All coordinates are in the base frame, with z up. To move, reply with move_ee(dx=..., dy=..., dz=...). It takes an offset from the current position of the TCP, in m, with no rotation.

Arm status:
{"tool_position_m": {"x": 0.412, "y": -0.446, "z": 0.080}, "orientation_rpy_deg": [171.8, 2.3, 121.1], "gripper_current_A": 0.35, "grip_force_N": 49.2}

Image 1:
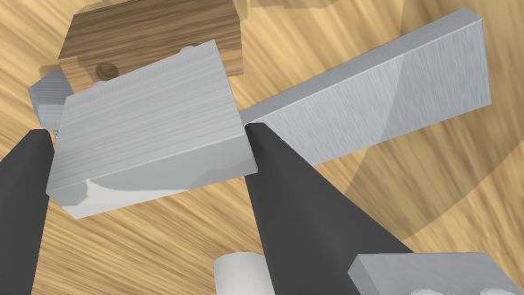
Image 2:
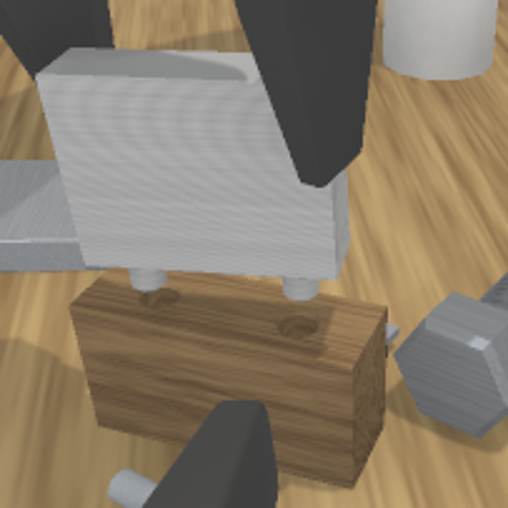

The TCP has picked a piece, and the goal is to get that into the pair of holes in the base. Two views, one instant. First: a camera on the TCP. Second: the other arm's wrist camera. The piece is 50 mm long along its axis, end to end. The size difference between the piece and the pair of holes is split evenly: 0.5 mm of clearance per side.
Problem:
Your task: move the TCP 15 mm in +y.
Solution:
move_ee(dx=0.000, dy=0.015, dz=0.000)

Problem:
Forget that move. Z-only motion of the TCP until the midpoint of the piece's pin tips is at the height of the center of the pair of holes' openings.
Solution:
move_ee(dx=0.000, dy=0.000, dz=-0.008)
